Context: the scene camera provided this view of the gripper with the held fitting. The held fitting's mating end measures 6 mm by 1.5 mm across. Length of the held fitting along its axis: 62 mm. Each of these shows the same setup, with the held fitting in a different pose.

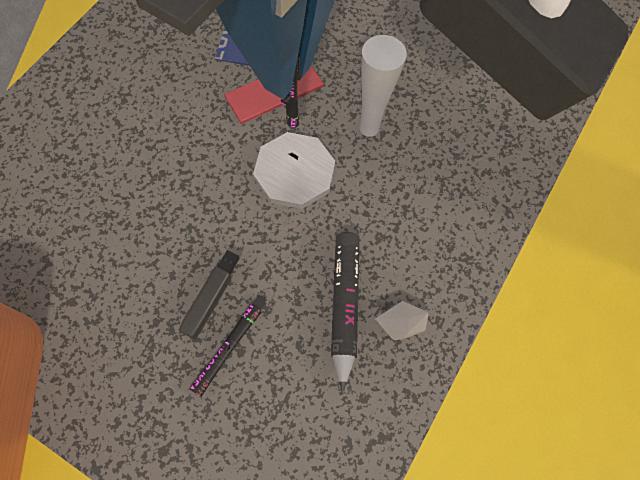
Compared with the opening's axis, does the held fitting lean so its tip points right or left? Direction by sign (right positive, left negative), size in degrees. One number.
0

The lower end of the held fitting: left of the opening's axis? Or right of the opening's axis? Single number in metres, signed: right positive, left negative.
0.0000
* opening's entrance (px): (293, 155)
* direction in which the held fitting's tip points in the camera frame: [-0.03, 0.36, 0.93]

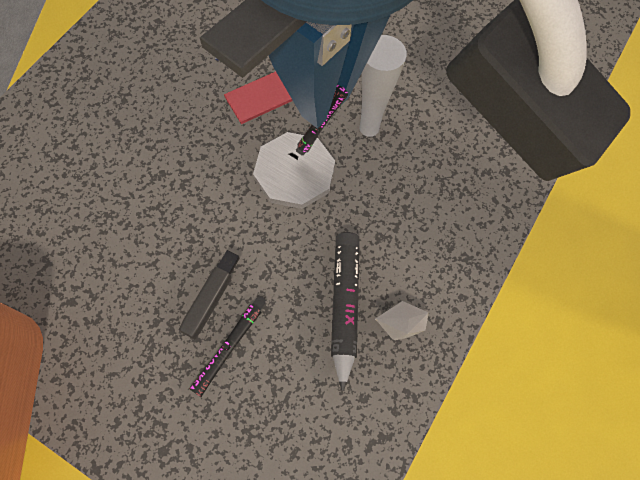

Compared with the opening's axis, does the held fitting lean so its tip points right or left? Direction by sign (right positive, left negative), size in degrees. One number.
-21

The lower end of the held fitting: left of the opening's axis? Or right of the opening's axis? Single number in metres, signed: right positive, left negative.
0.0034
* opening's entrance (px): (293, 155)
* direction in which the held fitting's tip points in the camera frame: [-0.37, 0.37, 0.85]

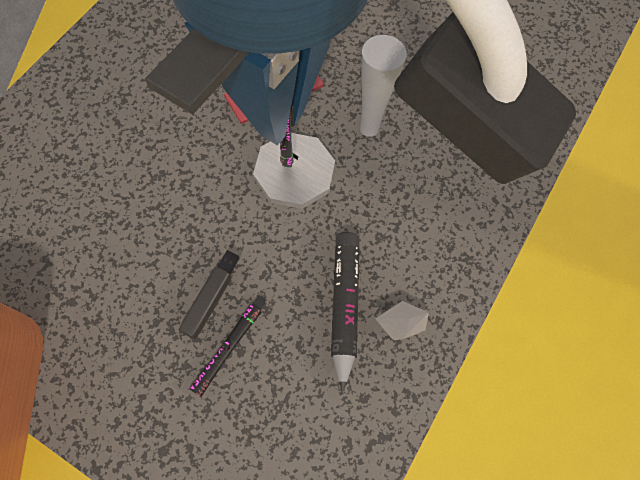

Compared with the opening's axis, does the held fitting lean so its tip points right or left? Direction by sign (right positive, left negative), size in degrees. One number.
0

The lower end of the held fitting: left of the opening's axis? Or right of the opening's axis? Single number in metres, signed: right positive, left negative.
-0.0044
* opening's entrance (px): (293, 155)
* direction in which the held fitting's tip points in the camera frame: [-0.03, 0.36, 0.93]

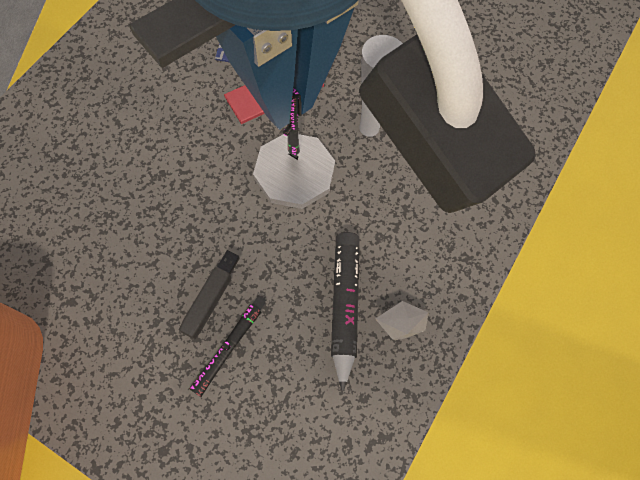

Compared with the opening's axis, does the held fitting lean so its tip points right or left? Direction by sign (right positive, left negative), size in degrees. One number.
0

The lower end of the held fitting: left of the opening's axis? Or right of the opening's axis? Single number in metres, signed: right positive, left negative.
0.0000
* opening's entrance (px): (293, 155)
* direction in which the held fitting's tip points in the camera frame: [-0.02, 0.37, 0.93]

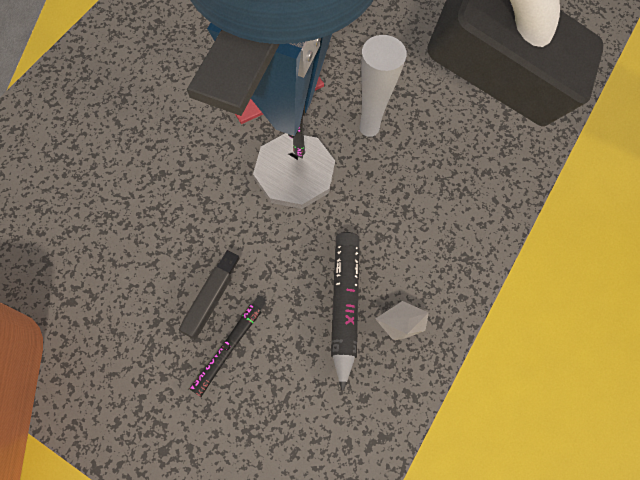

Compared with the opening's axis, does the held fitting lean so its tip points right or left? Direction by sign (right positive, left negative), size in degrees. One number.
1

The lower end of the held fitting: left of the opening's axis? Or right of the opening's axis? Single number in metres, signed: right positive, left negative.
0.0034
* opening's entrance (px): (293, 155)
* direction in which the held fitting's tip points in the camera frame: [-0.01, 0.35, 0.94]

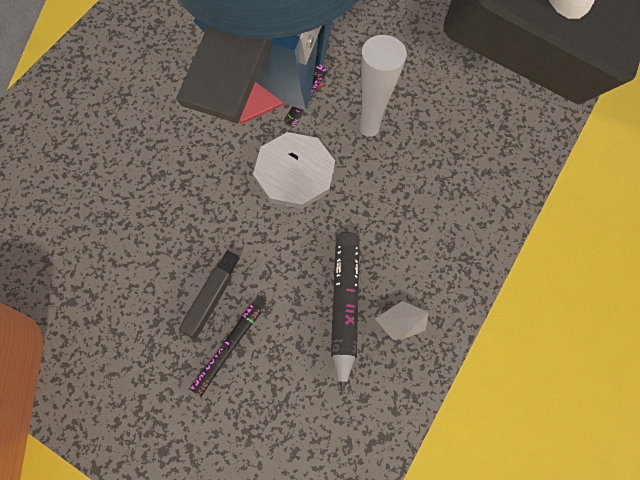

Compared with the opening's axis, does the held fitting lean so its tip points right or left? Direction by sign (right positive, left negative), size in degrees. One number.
-14

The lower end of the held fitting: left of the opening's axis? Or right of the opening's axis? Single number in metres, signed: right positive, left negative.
-0.0022
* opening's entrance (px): (293, 155)
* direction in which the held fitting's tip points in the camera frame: [-0.28, 0.22, 0.94]
